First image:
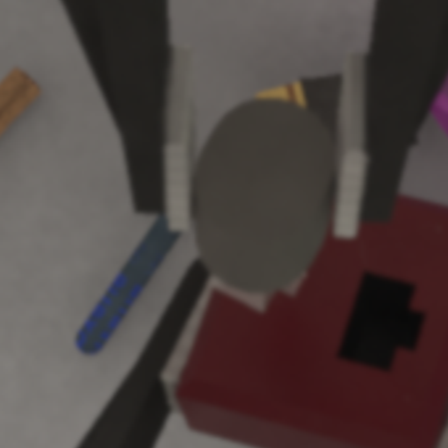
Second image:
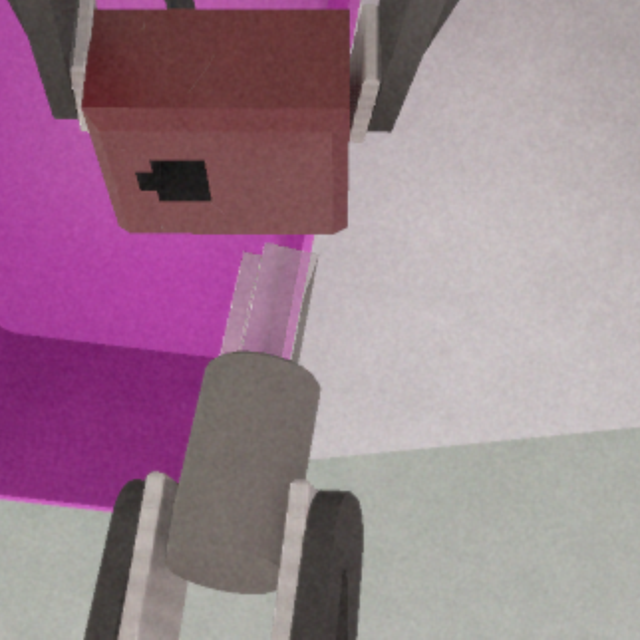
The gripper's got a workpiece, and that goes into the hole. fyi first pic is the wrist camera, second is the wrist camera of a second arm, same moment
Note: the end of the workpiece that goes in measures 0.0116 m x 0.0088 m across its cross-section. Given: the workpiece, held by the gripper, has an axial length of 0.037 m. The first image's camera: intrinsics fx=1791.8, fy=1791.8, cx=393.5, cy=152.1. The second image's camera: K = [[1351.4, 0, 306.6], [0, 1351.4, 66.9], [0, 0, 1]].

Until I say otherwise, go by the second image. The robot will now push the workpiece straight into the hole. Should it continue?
Not yet. Tilt the workpiece's tail end 9.1 degrees to the right and 6.1 degrees further from the camera, pivoting on its tip. Roll it 9.9 degrees anticlockwise, as seen from its tail end. Shift the workpiece 13.5 mm to the left and 1.4 mm further from the camera. Then guide it straight in.
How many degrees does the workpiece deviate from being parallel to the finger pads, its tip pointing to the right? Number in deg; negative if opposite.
0.0
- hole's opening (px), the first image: (376, 320)
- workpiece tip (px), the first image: (261, 257)
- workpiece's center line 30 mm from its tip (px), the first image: (264, 187)
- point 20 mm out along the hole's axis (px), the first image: (369, 258)
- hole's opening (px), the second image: (181, 181)
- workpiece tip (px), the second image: (285, 269)
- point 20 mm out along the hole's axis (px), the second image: (170, 329)
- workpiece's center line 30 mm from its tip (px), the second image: (237, 506)
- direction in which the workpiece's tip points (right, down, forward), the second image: [0.17, -0.77, 0.61]
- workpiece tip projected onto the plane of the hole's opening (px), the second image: (287, 181)
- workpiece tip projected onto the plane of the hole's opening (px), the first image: (271, 294)
